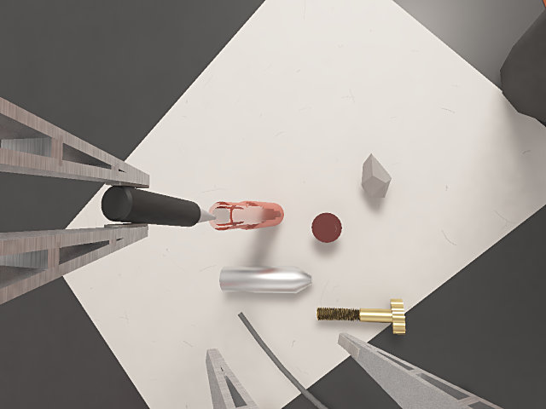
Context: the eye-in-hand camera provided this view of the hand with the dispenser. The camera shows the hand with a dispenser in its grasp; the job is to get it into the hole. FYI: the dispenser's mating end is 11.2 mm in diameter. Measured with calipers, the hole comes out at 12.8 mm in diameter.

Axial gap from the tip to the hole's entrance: 11 mm
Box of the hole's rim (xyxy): [211, 206, 229, 225]
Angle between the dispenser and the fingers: 5°
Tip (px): (214, 217)
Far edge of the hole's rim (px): (211, 216)

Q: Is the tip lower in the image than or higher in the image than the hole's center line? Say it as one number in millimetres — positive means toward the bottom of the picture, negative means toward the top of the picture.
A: 1
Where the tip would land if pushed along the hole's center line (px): (222, 217)
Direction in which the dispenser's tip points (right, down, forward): [0.26, 0.10, 0.96]
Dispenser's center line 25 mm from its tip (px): (195, 214)
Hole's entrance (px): (220, 216)
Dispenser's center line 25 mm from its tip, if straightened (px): (194, 218)
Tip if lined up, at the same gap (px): (213, 216)

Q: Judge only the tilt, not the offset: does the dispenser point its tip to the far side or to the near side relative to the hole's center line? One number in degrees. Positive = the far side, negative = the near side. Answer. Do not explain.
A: 2

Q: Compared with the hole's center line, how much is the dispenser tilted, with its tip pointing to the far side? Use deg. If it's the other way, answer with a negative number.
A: 2
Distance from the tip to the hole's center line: 1 mm
